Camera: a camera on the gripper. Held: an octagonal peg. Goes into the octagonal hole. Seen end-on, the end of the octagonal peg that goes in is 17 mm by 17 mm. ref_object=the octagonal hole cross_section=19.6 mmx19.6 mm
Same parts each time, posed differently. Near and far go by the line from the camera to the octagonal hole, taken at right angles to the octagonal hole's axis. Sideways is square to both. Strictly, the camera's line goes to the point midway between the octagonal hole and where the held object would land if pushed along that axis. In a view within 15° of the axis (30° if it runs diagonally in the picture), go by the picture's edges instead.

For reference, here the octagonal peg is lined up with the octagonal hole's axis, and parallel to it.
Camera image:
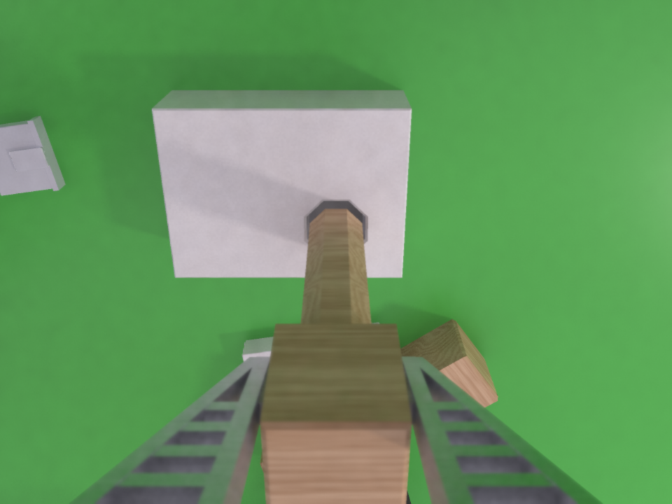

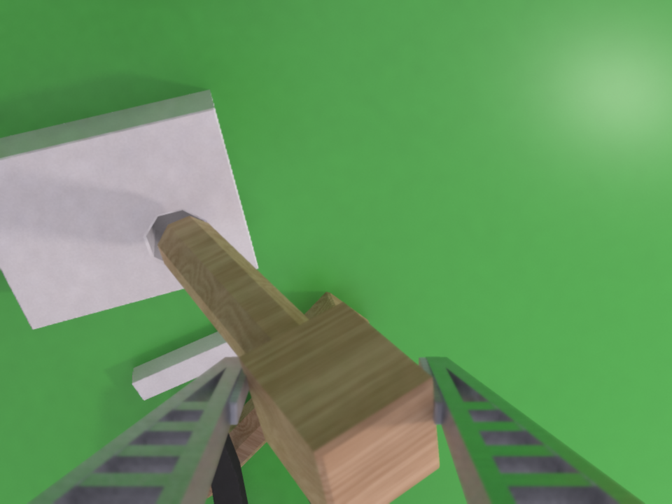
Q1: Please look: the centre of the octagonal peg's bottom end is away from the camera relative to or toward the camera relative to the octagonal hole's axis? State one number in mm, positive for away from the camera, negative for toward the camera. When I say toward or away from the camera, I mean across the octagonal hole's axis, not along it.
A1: -5.9
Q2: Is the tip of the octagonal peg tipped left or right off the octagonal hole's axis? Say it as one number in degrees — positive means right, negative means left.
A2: -19.2
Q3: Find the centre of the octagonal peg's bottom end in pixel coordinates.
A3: (186, 243)
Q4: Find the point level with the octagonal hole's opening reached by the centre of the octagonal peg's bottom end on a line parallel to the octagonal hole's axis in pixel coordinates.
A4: (185, 223)
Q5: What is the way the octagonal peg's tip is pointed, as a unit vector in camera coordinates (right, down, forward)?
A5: [-0.54, -0.40, 0.74]
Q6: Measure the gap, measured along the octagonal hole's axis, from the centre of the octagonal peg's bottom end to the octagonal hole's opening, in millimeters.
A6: 14.8 mm

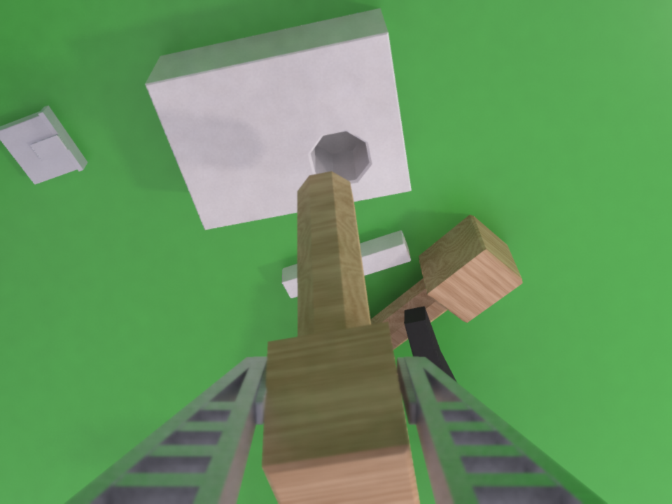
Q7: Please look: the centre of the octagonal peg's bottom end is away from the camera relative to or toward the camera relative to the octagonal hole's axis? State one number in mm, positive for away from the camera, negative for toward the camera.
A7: -1.3
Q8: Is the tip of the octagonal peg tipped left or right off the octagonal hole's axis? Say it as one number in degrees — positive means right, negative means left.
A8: -0.9
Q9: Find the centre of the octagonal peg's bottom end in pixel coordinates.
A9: (325, 196)
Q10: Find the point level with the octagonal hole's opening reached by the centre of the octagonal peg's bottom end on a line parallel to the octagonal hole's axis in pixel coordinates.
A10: (323, 157)
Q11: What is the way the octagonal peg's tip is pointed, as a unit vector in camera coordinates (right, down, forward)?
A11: [-0.05, -0.61, 0.79]
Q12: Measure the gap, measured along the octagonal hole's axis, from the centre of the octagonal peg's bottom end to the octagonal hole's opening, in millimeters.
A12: 25.4 mm

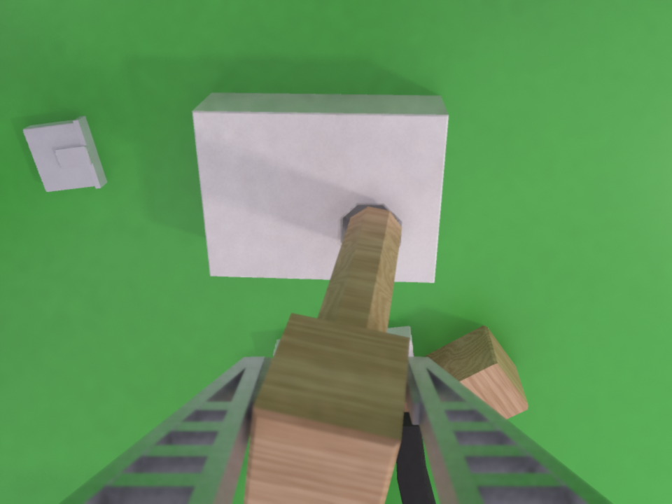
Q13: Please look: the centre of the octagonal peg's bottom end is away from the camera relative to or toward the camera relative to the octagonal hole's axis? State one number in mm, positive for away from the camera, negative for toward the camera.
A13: -2.3
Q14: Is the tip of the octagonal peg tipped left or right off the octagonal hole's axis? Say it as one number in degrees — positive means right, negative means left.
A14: +5.5
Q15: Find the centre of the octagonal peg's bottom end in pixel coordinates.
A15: (374, 232)
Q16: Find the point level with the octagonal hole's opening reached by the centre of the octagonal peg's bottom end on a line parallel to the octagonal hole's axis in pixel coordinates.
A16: (374, 226)
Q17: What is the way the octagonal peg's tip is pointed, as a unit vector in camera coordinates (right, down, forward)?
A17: [0.16, -0.46, 0.88]
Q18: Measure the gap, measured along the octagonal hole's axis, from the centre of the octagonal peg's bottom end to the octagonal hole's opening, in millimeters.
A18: 4.2 mm

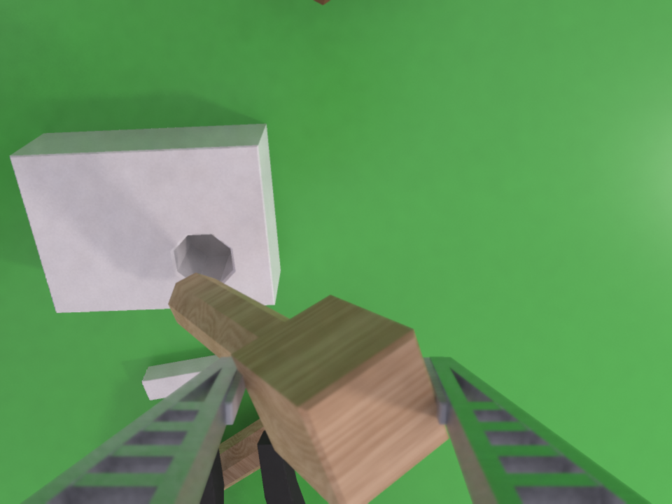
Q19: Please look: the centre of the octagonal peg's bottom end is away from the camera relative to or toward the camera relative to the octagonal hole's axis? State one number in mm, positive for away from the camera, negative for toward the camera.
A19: +4.4
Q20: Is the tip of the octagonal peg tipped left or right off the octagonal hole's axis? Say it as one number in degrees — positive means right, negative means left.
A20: -21.7
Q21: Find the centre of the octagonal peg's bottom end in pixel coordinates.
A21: (196, 300)
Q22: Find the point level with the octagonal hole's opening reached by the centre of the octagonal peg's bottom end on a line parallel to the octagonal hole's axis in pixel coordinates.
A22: (206, 274)
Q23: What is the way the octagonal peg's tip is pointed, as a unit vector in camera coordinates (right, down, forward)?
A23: [-0.52, -0.15, 0.84]
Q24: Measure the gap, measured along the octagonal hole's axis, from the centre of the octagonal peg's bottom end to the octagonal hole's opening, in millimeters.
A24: 17.2 mm

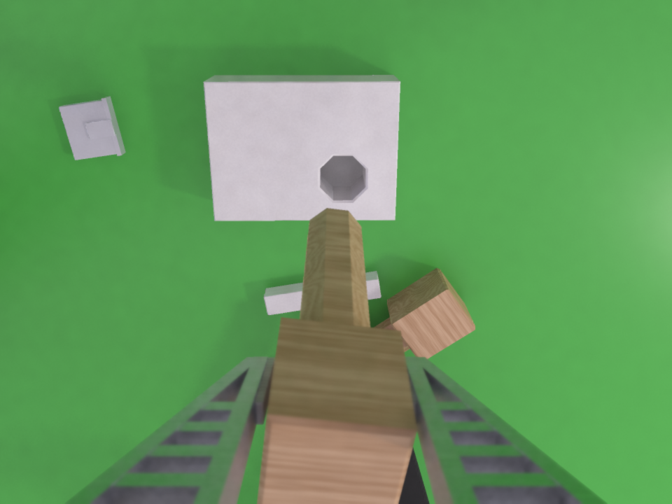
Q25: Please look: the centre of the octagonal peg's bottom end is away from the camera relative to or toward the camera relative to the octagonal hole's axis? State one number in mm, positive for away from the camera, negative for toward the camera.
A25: +1.0
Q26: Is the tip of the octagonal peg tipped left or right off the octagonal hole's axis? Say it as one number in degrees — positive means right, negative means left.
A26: +1.2
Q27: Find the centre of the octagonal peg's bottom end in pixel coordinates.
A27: (334, 232)
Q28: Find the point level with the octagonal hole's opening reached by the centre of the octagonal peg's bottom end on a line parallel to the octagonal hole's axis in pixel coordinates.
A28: (332, 181)
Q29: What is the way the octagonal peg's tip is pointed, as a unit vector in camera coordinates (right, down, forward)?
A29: [0.00, -0.45, 0.89]
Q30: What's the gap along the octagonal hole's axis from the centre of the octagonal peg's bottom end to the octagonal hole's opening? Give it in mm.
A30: Unclear when looking along the axis: roughly 52 to 79 mm. A side view would settle it.

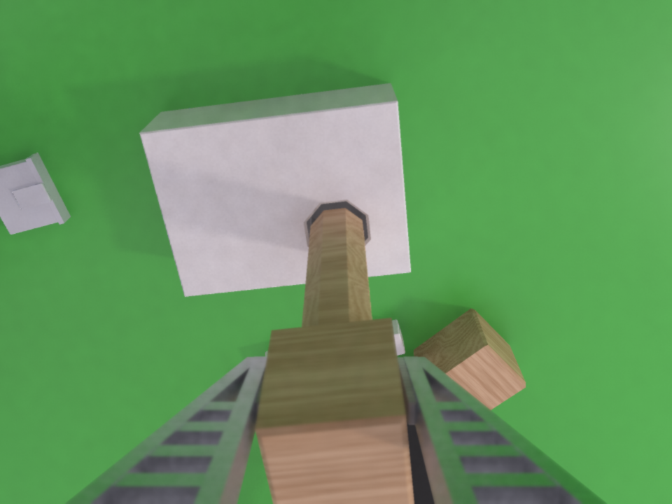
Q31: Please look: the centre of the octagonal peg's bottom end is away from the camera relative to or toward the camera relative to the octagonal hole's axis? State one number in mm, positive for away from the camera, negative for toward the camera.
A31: +0.4
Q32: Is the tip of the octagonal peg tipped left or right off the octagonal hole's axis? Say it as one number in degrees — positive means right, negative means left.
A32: 0.0
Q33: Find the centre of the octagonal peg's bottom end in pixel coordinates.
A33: (337, 232)
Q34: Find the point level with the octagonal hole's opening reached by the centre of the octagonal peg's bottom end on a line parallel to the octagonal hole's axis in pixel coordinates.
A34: (337, 232)
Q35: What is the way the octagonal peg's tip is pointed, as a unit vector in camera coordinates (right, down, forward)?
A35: [0.00, -0.45, 0.89]
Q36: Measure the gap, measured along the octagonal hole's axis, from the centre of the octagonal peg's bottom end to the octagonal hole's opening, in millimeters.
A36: 0.5 mm

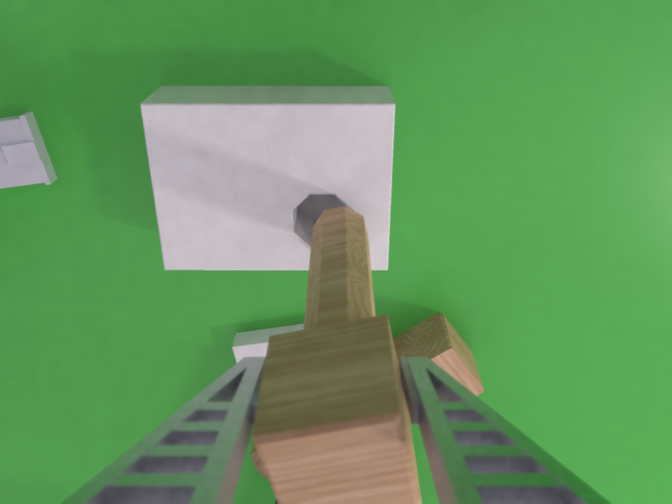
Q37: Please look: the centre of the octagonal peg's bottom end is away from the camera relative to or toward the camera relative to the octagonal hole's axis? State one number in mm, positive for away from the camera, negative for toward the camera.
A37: -0.2
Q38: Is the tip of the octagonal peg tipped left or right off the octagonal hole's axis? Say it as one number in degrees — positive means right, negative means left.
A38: +0.2
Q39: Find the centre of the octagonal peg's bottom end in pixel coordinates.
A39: (340, 231)
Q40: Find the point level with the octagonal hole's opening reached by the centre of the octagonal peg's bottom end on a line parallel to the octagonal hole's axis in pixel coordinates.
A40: (340, 222)
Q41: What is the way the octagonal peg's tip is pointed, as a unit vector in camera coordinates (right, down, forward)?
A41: [0.01, -0.46, 0.89]
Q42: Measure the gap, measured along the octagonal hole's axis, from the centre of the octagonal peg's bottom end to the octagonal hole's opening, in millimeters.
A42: 7.2 mm
